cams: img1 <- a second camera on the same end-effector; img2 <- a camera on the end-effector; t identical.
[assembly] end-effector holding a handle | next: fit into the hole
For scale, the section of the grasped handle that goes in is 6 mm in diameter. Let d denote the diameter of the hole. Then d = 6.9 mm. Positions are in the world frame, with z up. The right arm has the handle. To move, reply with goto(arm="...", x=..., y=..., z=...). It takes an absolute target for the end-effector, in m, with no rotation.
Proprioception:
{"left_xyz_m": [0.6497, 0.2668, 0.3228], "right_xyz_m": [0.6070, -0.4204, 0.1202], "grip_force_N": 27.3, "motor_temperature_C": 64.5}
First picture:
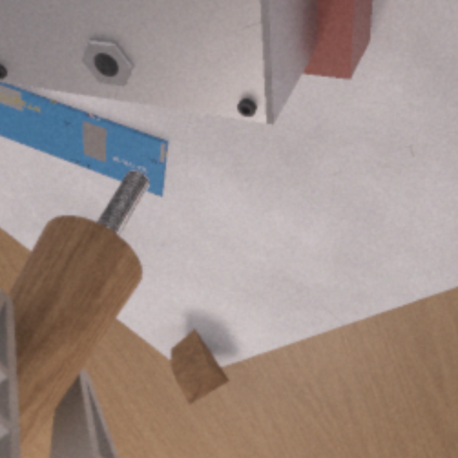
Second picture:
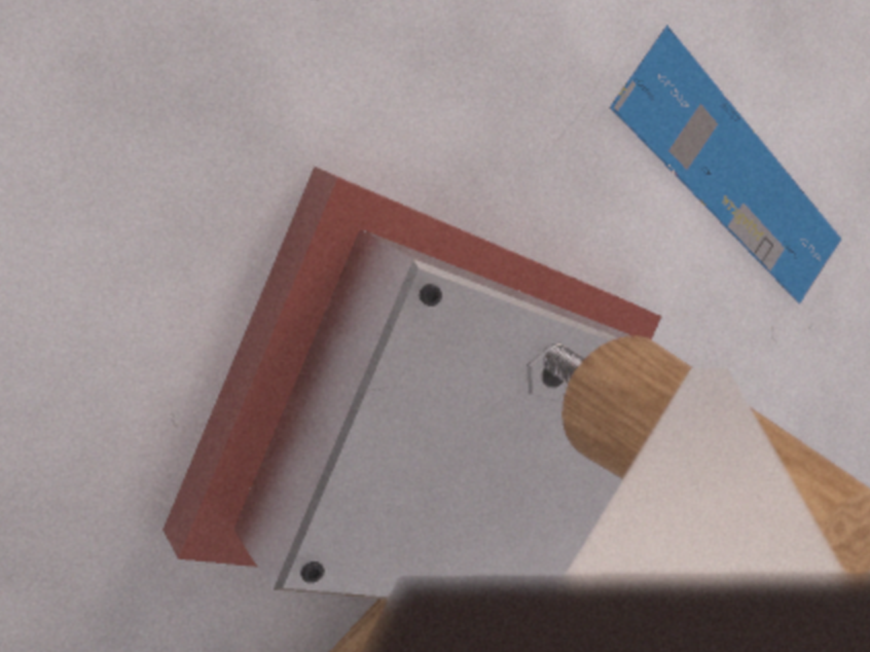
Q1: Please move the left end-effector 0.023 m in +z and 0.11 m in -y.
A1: goto(arm="left", x=0.6497, y=0.1568, z=0.3458)
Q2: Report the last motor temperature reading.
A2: 64.5 C
